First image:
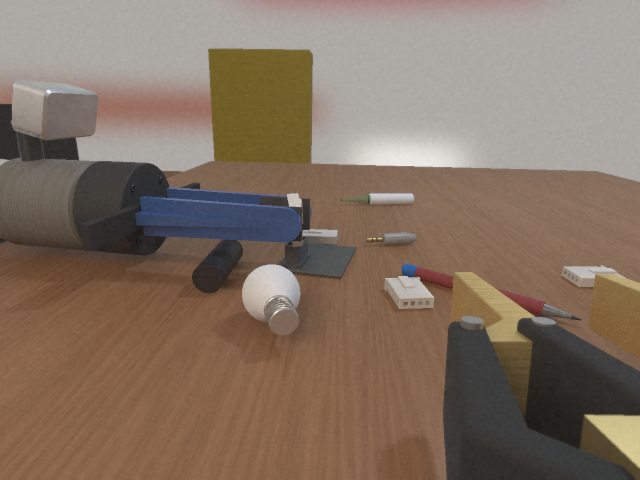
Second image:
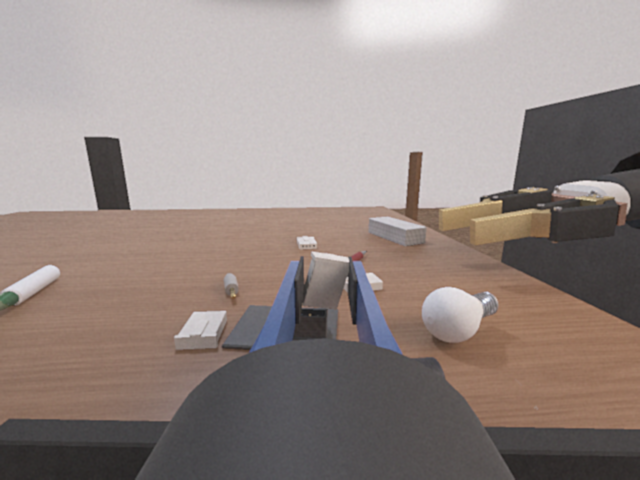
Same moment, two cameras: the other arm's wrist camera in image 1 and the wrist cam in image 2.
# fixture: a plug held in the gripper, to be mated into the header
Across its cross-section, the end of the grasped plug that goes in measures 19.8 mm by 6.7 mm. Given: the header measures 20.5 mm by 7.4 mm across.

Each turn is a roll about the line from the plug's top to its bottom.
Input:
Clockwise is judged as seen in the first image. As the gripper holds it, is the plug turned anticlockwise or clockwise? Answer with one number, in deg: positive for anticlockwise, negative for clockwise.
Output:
18.3
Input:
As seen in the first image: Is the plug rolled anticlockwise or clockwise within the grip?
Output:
Anticlockwise
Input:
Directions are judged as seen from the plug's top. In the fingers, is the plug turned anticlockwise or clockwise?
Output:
Anticlockwise
